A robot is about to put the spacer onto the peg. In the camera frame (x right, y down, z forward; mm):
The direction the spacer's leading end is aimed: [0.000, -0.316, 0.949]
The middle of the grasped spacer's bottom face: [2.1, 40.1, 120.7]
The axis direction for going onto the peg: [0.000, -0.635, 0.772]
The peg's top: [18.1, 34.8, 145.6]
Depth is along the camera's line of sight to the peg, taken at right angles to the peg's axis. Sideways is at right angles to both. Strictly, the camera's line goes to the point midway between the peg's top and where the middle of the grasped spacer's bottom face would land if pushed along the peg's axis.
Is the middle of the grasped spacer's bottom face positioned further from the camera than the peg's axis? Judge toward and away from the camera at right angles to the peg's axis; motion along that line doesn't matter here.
No
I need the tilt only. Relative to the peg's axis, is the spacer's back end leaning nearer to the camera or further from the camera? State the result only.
Nearer
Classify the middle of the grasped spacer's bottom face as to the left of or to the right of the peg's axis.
Left
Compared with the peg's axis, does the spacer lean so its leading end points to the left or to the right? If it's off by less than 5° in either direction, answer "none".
none
